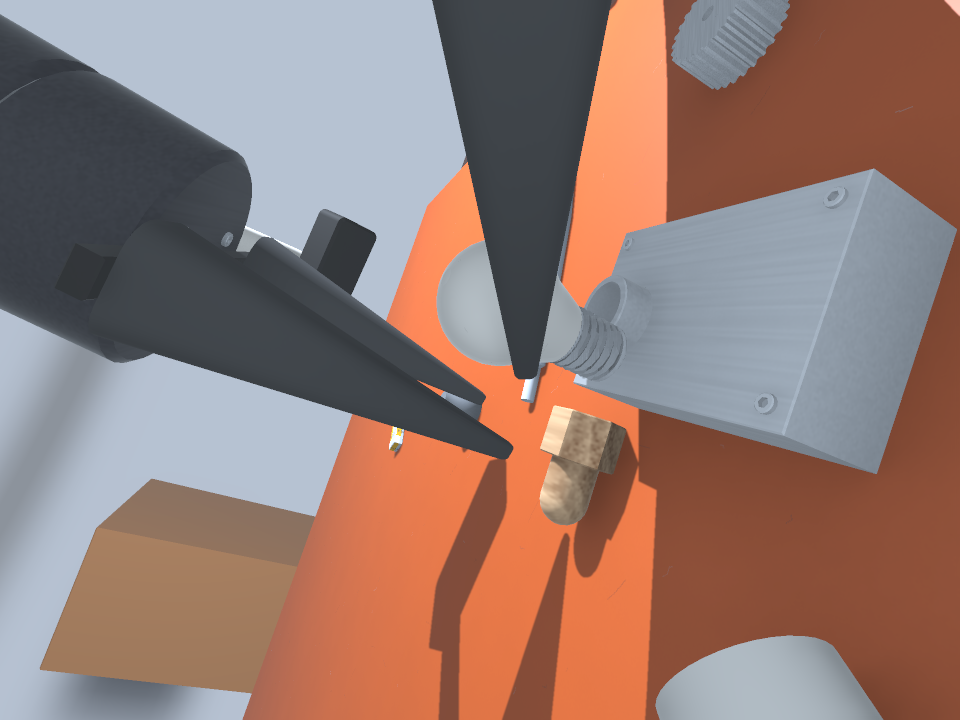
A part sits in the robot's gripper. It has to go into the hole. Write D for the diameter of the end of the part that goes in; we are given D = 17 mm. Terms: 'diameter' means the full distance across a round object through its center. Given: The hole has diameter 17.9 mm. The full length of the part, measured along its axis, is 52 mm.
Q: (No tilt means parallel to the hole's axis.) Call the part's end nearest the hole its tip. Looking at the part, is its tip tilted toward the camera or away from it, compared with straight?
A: away

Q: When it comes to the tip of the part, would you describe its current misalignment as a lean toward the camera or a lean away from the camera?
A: Away

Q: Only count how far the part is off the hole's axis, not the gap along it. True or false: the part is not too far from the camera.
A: True

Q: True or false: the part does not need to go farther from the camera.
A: False

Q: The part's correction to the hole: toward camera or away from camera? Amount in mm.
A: Away from camera, 19.8 mm.

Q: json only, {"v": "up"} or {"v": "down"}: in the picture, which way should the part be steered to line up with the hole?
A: {"v": "up"}

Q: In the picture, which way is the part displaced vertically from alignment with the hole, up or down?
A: Down

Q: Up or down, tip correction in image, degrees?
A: Up 3°
